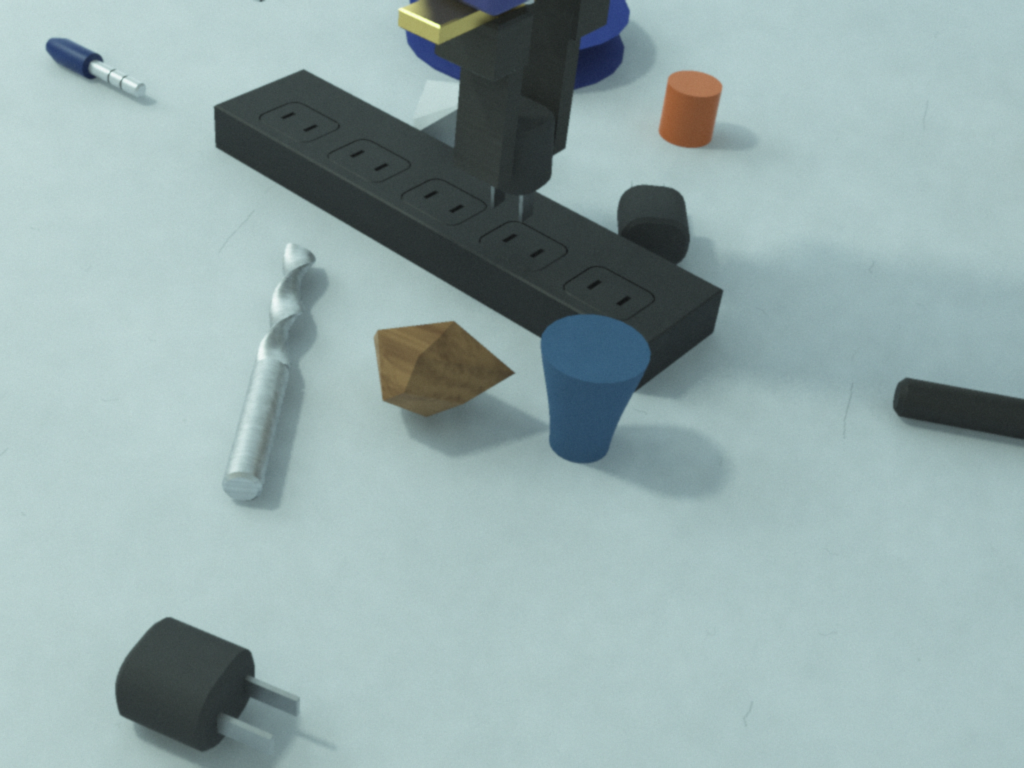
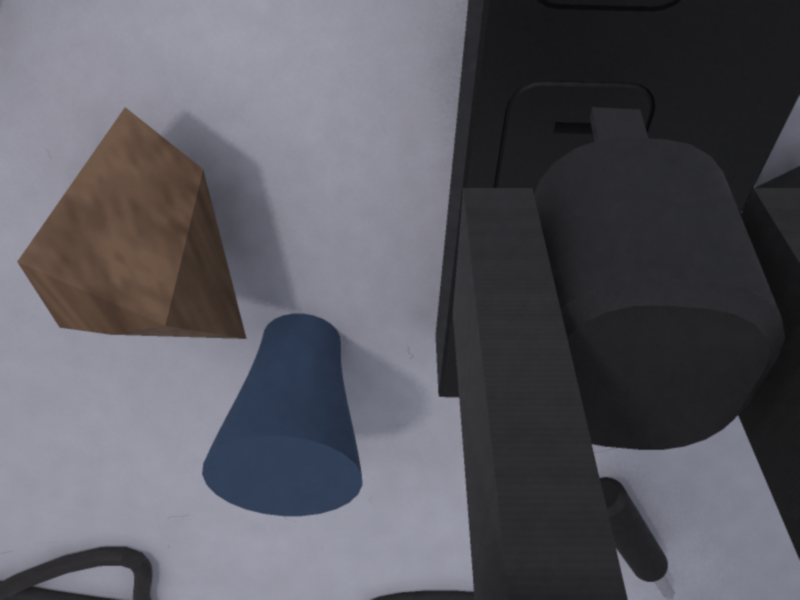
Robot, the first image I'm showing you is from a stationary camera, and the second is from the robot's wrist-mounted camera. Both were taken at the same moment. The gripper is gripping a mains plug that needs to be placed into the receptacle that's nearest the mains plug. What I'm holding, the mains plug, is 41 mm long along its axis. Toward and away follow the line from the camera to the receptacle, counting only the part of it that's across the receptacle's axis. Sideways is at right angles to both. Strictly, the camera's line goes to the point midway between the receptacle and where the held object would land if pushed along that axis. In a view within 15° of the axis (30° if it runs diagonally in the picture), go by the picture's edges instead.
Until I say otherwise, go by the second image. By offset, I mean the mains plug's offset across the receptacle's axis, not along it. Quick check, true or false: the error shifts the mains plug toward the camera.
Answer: True
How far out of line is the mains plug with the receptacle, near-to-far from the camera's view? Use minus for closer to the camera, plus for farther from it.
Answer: -6 mm
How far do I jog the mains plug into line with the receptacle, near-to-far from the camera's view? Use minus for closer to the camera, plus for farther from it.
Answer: +6 mm
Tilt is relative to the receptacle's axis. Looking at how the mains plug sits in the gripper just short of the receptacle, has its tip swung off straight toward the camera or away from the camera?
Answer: Its tip has swung 2.8° away from the camera.
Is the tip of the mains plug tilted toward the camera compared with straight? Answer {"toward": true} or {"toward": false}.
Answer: {"toward": false}
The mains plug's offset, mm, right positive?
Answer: 5 mm
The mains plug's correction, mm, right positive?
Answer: -5 mm
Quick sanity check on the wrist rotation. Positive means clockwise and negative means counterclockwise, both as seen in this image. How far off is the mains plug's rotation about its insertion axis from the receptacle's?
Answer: -1.5°
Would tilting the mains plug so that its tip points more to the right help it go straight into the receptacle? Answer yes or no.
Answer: no
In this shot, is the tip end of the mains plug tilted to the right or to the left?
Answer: It's tilted to the right.
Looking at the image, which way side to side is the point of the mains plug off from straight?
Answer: Right
